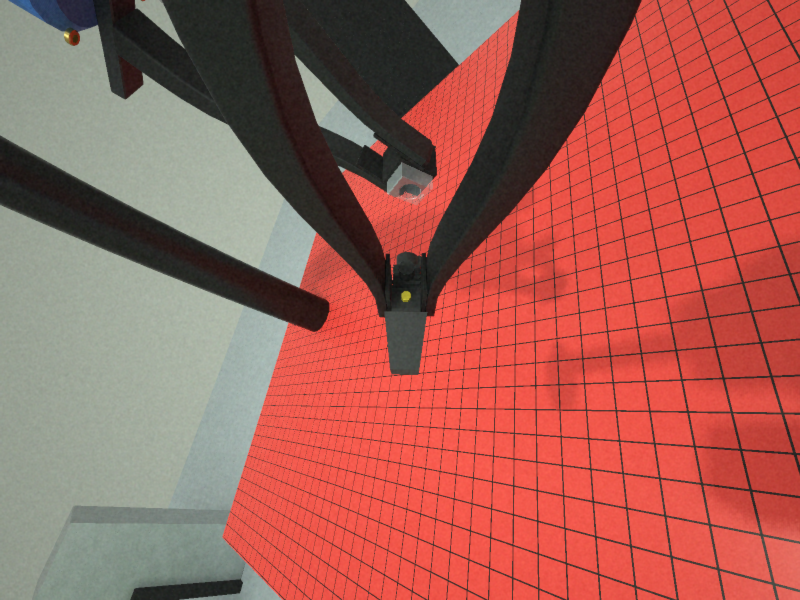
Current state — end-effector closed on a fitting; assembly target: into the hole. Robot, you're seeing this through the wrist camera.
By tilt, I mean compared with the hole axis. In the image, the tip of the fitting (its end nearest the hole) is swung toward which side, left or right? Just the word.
right
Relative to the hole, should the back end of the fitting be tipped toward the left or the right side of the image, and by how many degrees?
Toward the right side, 2 degrees
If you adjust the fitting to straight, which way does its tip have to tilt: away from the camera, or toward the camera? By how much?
Away from the camera, 3 degrees
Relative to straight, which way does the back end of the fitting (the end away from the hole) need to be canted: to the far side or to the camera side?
Camera side
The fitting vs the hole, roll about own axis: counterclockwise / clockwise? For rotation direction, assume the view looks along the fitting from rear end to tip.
counterclockwise
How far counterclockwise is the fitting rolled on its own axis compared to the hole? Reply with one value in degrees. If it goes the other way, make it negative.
32
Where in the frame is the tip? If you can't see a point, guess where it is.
(407, 256)
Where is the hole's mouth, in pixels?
(409, 192)
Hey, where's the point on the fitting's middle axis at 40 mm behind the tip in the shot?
(405, 360)
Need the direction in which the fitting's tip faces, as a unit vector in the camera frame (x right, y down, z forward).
[0.03, -0.93, 0.36]
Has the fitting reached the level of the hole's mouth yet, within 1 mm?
no
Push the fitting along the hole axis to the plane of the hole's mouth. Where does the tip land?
(406, 191)
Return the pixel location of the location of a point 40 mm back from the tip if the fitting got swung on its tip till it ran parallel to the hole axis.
(409, 359)
